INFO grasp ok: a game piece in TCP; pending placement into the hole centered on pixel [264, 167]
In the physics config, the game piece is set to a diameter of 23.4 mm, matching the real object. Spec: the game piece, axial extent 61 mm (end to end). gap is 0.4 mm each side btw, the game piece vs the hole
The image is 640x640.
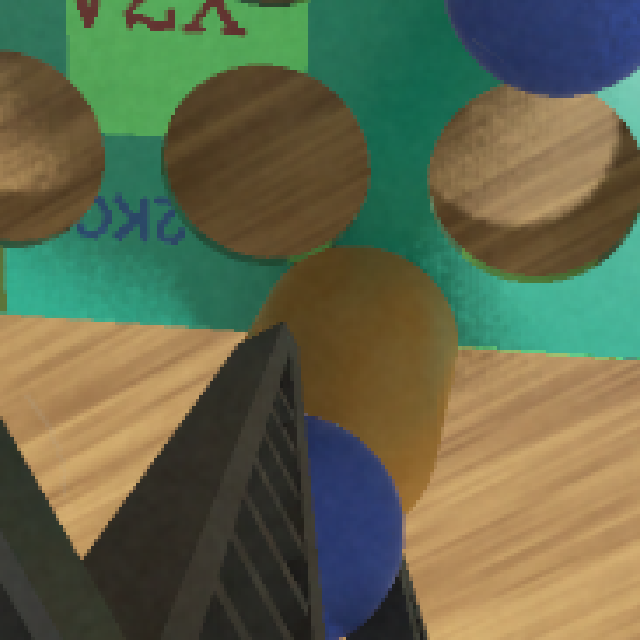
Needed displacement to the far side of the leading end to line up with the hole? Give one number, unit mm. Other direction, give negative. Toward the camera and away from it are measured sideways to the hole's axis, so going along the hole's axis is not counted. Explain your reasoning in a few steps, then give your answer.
Leading end at (358, 340), hole at (264, 167)
Gap along the axis ≈ 1.6 mm
Pushed straight in, it lands at (359, 334)
Its miss has a component of 130.4 px to the far side
Scale that way ≈ 8.01 px/mm
Offset = 130.4 / 8.01 = 16.3 mm
Answer: -16.3

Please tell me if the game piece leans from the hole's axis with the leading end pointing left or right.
right

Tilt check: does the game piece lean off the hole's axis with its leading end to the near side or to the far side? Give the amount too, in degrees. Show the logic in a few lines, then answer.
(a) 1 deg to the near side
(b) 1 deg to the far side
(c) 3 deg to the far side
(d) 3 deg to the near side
Leading end at (358, 340)
30 mm back along its center line: (320, 441)
If it were straight, that would be at (330, 460)
The difference has a component of 14.1 px to the near side
At about 8.83 px/mm, that's 14.1 / 8.83 = 1.6 mm
Its tail end leans asin(1.6 / 30) = 3° that way, so its leading end points to the far side
Answer: c

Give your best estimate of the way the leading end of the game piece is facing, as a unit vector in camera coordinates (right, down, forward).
[0.17, -0.29, 0.94]
